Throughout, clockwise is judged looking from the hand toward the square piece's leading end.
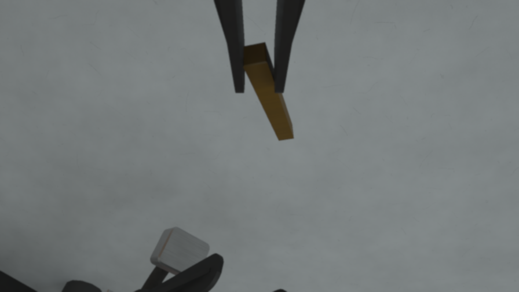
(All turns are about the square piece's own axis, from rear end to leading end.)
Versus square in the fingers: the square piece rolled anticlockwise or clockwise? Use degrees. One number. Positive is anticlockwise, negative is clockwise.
4.4

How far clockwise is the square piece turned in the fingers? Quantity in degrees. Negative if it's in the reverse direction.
-4.4
